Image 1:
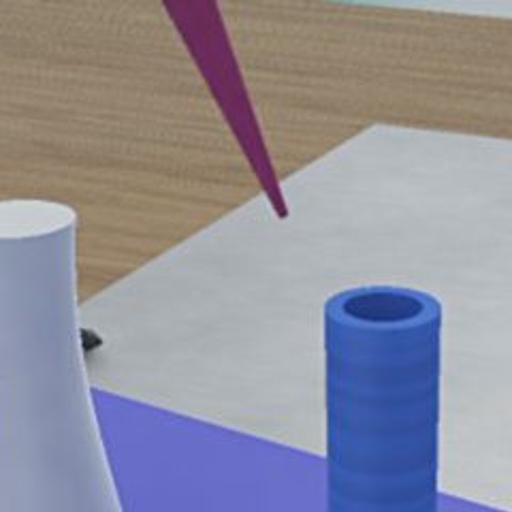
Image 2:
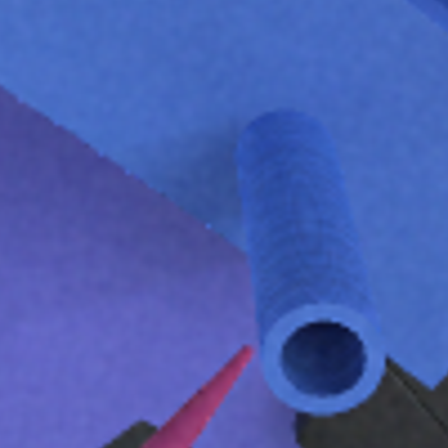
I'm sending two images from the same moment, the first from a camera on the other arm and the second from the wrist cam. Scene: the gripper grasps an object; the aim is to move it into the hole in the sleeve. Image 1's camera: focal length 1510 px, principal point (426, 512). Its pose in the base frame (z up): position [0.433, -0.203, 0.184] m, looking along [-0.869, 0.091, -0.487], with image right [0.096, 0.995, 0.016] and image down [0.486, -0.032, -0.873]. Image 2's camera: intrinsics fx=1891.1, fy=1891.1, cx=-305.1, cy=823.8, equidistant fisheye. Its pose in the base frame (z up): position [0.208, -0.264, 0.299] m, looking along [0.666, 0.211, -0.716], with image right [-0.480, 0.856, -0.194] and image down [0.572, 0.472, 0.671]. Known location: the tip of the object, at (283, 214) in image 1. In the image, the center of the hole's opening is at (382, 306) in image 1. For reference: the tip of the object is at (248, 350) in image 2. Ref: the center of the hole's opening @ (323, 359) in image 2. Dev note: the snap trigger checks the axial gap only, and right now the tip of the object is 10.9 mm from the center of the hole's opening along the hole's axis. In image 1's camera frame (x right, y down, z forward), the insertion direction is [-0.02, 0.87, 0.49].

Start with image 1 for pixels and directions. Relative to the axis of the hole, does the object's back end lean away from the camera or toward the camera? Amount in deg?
23 deg toward

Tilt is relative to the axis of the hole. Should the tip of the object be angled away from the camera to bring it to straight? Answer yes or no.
no

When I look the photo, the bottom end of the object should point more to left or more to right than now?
left

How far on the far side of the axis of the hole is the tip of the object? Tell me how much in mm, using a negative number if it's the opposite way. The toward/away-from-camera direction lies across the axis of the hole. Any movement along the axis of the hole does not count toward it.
-0.4
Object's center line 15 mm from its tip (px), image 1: (235, 105)
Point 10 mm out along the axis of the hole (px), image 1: (383, 221)
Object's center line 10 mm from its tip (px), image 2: (204, 403)
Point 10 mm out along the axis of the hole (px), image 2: (331, 406)
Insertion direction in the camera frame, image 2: [0.19, -0.67, 0.72]
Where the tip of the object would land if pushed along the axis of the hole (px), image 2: (242, 301)
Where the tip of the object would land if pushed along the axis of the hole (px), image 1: (286, 308)

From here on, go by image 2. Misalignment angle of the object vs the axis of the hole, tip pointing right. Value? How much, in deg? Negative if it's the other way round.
28
